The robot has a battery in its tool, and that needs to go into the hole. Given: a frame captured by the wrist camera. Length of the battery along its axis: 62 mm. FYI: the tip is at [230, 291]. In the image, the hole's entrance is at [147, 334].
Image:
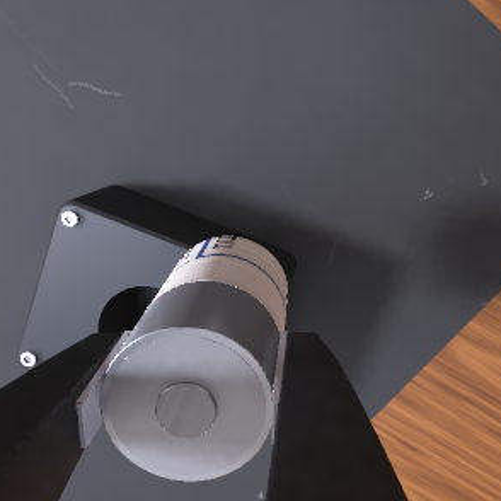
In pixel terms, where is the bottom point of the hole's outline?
[150, 381]
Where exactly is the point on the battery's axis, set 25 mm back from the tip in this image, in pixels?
[216, 328]
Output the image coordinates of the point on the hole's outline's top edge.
[144, 286]
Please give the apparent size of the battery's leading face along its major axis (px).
117
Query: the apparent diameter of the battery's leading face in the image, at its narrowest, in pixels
108
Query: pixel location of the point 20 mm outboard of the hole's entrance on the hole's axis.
[124, 359]
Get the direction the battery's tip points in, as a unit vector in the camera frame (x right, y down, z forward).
[-0.03, -0.26, 0.96]
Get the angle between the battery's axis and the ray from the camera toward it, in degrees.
22
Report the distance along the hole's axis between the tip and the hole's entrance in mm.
25.5 mm
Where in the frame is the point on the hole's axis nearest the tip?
[117, 367]
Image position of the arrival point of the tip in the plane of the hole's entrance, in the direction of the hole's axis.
[247, 267]
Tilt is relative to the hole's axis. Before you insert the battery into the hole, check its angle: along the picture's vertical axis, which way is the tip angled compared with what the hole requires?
Up
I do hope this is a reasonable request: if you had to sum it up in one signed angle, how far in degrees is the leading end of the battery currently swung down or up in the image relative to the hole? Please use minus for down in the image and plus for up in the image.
+3°
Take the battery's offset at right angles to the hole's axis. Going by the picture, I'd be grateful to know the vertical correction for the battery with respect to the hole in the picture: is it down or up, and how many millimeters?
Down, 24.0 mm
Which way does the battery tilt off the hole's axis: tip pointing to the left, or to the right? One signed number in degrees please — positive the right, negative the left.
-5
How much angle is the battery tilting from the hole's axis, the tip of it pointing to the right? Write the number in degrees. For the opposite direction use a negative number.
-5
